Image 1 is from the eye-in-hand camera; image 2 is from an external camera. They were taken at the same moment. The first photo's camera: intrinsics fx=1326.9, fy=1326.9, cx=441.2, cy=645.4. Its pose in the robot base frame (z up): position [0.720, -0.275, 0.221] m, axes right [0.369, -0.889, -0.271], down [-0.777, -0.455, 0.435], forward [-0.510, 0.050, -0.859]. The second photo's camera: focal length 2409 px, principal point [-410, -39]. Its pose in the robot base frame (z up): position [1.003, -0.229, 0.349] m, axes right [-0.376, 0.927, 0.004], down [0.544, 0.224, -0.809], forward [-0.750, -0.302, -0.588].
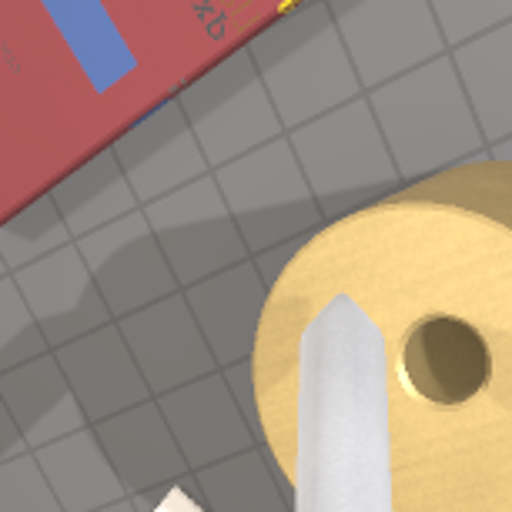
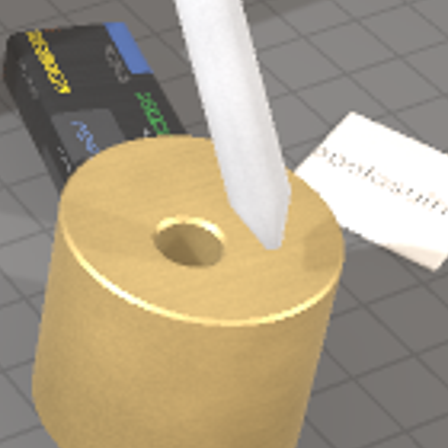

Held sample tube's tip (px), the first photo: [342, 302]
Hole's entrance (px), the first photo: [443, 363]
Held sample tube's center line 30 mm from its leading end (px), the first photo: [343, 451]
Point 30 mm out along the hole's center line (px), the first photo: [375, 427]
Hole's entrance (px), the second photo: [190, 241]
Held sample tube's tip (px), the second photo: [273, 246]
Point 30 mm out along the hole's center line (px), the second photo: [216, 116]
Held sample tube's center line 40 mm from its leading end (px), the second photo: [218, 40]
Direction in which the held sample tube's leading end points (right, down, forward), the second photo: [0.30, 0.93, 0.21]
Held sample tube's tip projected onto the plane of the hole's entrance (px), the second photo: [266, 276]
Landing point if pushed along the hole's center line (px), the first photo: [360, 291]
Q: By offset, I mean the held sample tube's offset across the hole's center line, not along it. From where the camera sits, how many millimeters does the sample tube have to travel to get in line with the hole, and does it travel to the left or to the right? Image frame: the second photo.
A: 14.4 mm, to the left
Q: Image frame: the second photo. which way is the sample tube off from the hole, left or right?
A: right
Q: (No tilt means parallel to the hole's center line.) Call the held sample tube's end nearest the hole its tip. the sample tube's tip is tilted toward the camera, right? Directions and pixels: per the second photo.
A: yes
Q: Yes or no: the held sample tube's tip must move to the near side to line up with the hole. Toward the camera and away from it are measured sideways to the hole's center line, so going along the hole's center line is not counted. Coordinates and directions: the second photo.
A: No
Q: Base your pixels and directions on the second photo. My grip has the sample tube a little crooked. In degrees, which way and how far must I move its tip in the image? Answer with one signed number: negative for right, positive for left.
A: 25°
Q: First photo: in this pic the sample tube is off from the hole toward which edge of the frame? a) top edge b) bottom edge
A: a
